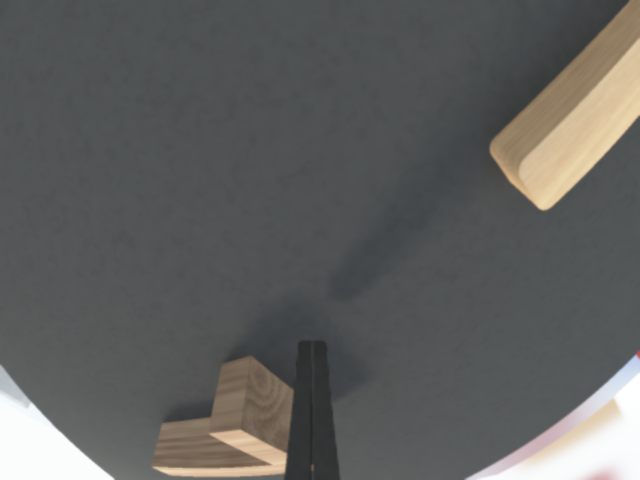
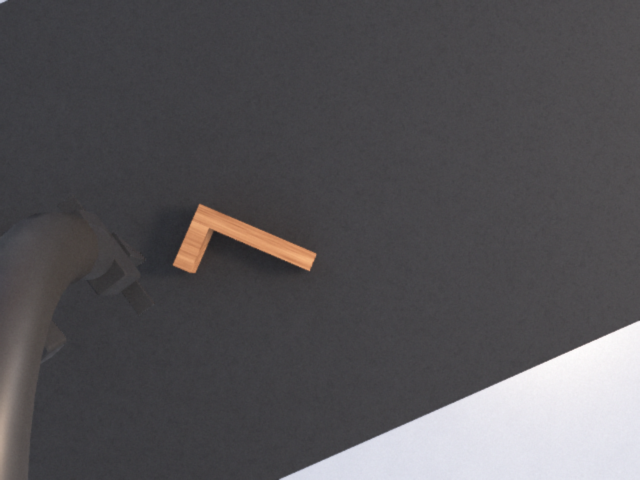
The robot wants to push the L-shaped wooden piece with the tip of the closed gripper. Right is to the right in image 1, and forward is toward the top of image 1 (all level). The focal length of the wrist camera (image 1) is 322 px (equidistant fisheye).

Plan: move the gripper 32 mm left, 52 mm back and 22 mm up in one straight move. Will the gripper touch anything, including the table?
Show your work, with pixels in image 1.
Path of the gripper's tip: (312, 347) to (240, 451)
Height above the table: 13 mm to 35 mm
After 34 mm, a finger hits the L-shaped wooden piece at (256, 438).
Answer: Yes

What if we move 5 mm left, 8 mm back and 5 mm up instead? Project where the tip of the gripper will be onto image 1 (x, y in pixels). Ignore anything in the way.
(298, 371)

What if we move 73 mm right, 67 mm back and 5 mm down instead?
(449, 404)

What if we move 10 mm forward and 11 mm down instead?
(311, 303)

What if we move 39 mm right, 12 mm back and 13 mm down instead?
(410, 336)
